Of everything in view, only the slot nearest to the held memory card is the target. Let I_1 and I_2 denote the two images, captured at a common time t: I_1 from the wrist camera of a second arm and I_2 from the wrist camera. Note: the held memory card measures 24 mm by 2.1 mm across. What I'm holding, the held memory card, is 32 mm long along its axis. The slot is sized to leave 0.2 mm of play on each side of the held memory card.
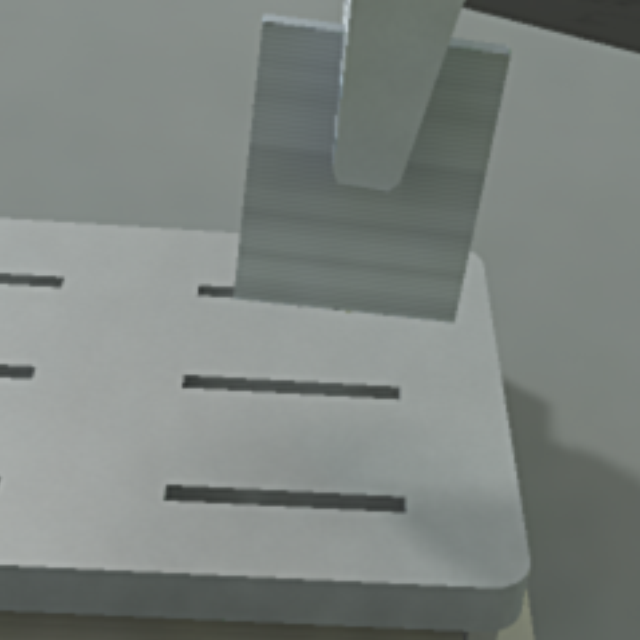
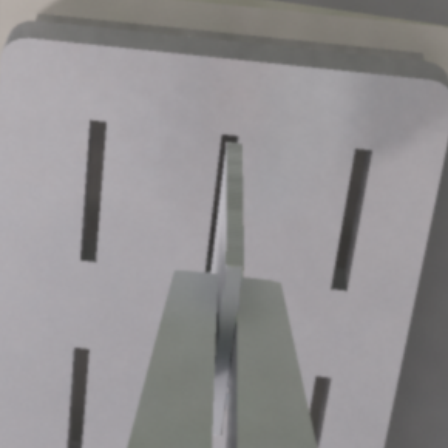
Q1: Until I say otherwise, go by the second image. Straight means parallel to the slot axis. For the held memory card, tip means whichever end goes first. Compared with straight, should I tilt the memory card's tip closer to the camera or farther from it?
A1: Closer to the camera.
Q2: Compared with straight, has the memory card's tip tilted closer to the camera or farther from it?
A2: Farther from the camera.
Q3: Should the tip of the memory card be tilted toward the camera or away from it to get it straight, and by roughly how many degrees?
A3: Toward the camera, 3°
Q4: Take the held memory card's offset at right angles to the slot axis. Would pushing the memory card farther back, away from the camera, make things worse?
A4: No
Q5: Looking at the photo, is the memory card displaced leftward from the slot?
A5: No
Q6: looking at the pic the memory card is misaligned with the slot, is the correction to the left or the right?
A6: to the left
